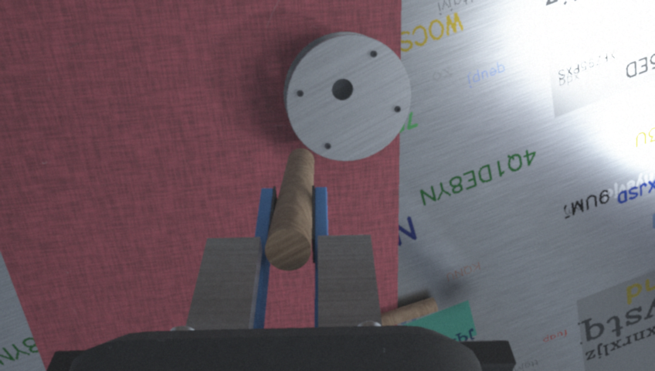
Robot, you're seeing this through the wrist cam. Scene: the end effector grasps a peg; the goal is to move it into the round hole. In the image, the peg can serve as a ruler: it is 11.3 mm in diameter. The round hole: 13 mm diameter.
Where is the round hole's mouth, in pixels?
[342, 89]
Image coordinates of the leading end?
[300, 161]
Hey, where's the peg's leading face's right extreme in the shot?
[314, 160]
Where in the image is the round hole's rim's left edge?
[331, 90]
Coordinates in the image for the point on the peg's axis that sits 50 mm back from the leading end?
[295, 200]
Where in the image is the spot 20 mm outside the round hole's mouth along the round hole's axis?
[349, 96]
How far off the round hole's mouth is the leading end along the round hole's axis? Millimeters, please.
85.3 mm
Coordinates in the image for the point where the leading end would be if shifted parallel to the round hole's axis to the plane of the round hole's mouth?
[285, 113]
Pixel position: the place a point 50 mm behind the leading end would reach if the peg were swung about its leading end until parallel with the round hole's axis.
[317, 212]
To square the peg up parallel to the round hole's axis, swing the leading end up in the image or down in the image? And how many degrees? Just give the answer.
up, 5.3°
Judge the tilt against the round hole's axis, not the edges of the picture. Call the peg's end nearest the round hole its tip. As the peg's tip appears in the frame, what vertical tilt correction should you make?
Tip tilted up
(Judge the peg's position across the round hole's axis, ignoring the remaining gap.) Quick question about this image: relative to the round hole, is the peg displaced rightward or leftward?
It's displaced leftward.
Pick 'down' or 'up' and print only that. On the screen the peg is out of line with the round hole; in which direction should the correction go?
up
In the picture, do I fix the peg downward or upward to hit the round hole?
Fix it upward in the picture.
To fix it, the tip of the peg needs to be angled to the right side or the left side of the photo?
It needs to be angled to the left side.
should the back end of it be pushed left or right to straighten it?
right
